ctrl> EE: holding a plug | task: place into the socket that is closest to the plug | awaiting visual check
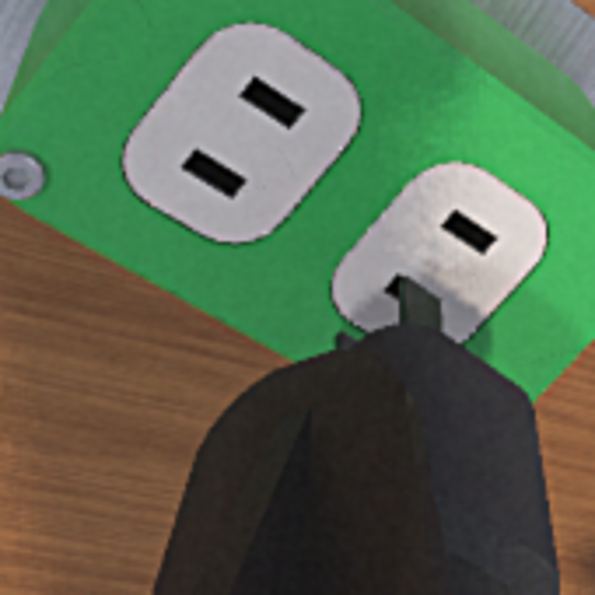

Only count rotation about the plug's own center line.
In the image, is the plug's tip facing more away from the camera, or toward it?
away
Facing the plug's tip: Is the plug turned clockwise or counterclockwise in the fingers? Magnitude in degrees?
24 degrees clockwise
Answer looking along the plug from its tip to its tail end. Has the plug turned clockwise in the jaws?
yes
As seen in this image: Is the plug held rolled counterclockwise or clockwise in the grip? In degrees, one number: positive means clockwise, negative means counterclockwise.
-24
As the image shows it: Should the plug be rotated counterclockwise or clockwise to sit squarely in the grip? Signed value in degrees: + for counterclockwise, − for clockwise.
-24
